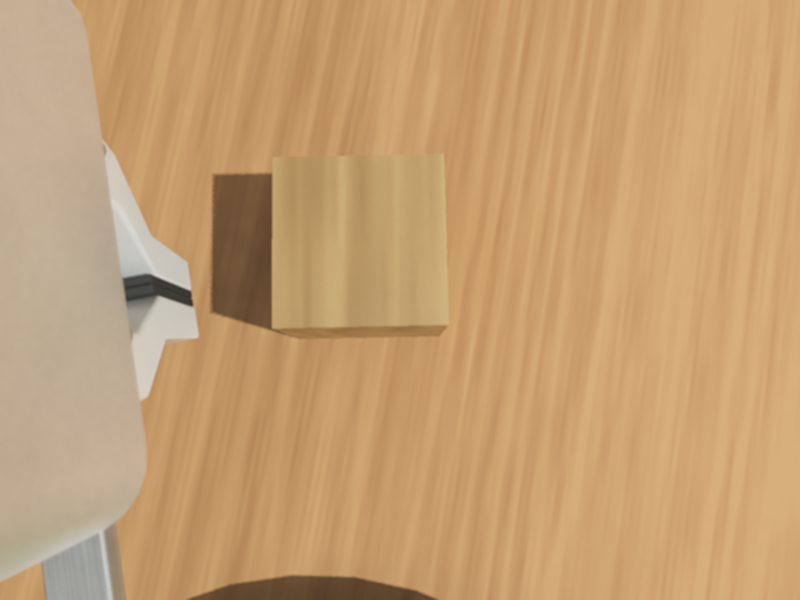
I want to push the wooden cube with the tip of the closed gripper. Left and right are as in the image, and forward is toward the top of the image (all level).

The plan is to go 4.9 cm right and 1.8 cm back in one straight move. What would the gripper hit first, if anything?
The wooden cube
